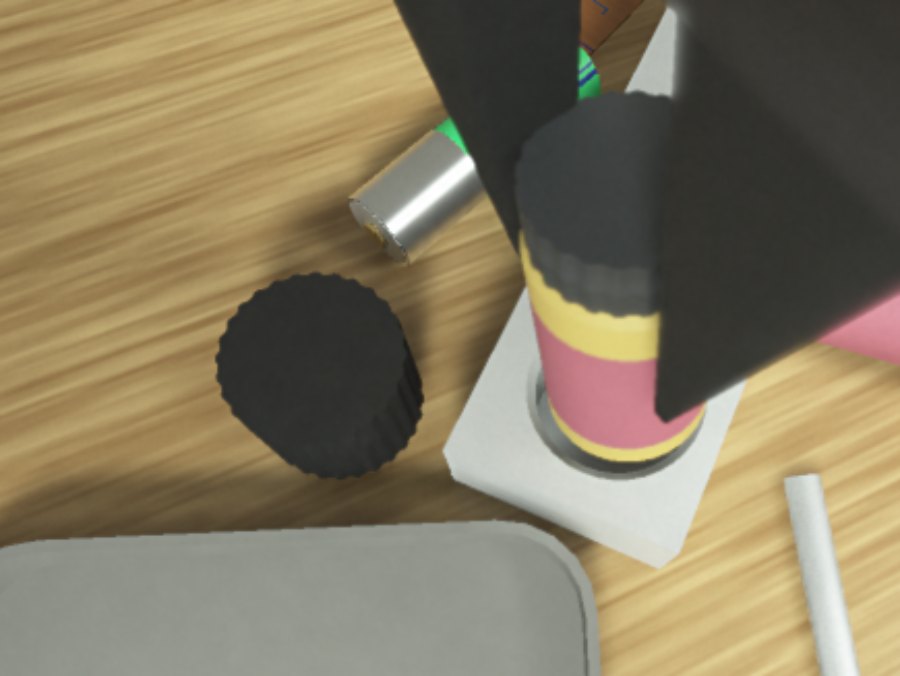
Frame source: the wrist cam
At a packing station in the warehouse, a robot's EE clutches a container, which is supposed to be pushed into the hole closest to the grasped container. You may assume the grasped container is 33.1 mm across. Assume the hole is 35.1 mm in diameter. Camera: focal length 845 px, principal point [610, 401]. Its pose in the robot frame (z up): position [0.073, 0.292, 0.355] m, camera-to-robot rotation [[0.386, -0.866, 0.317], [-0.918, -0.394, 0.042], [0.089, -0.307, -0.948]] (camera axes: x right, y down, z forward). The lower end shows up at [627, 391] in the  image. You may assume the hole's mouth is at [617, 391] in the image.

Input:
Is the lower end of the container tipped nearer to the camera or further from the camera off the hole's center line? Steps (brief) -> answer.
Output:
If it were straight, the container would be seen about 20° from end-on
It's seen about 26° from end-on
Its upper end leans 26 - 20 = 6° further from the camera, so its lower end points nearer to the camera
=> Nearer
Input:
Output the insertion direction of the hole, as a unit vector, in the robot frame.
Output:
[0.00, 0.00, -1.00]
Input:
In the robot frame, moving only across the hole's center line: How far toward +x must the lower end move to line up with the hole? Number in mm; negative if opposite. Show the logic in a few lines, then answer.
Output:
Move to the right ≈ -2.0 mm, along [0.10, -1.00, 0.00]
Move further from the camera ≈ 1.1 mm, along [1.00, 0.10, 0.00]
x: -2.0 × 0.1 + 1.1 × 1.0 = 0.9 mm
=> 0.9
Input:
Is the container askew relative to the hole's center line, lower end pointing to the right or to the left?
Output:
Right
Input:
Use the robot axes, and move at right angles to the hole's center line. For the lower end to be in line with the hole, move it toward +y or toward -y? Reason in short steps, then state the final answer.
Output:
Move to the right ≈ -2.0 mm, along [0.10, -1.00, 0.00]
Move further from the camera ≈ 1.1 mm, along [1.00, 0.10, 0.00]
y: -2.0 × -1.0 + 1.1 × 0.1 = 2.1 mm
=> +y
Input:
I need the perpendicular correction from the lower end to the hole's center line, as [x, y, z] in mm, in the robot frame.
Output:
[0.9, 2.1, 0.0]
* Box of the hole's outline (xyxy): [535, 316, 698, 470]
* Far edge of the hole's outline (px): [640, 320]
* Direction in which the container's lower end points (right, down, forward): [0.02, 0.43, 0.90]
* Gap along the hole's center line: 5.0 mm
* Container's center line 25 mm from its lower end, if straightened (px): [642, 346]
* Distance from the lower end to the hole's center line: 2.3 mm
